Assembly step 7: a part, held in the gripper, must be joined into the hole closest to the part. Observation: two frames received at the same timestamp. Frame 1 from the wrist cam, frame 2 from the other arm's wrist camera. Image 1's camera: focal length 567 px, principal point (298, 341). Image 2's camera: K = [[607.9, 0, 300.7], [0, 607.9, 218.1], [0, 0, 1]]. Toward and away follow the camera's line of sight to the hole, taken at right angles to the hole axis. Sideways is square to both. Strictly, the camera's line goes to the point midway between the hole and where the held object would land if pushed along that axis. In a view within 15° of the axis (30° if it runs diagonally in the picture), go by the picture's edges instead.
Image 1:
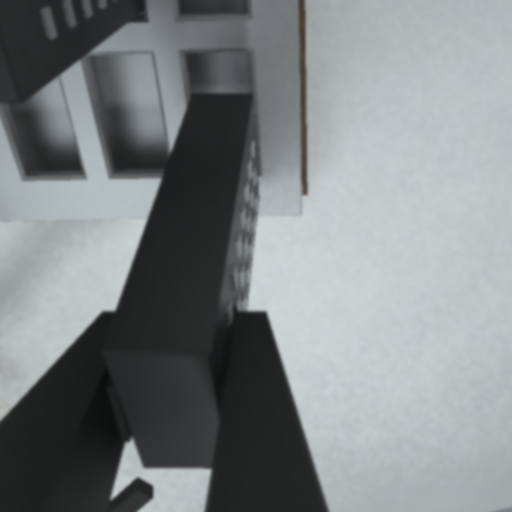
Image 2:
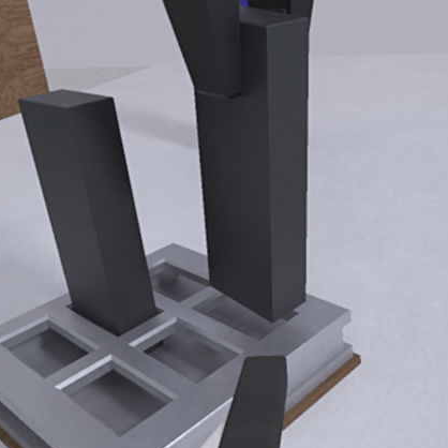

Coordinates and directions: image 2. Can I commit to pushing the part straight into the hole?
No. Swing the part's back end 4.0 deg left and 5.6 deg farther from the camera, pivoting on its tip. Shift the part 6.1 mm left and 4.4 mm farther from the camera. Then slide it straight in.
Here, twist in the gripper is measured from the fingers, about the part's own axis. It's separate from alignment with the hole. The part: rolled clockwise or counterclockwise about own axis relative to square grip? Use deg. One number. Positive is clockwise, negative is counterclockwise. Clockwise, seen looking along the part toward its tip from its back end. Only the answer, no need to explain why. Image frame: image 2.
0.0
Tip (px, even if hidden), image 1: (228, 149)
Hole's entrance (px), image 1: (223, 117)
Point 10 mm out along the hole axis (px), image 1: (219, 127)
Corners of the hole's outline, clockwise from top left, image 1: (183, 54), (250, 52), (258, 172), (199, 174)
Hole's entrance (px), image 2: (243, 310)
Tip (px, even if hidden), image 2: (257, 294)
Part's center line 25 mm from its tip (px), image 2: (255, 241)
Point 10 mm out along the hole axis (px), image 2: (241, 289)
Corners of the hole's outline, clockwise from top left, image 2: (194, 307), (230, 286), (295, 313), (259, 338)
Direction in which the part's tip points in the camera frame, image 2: [-0.01, 0.88, 0.48]
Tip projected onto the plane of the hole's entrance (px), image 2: (259, 314)
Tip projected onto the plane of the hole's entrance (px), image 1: (230, 139)
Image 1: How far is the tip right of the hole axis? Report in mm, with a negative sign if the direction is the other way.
+4.4
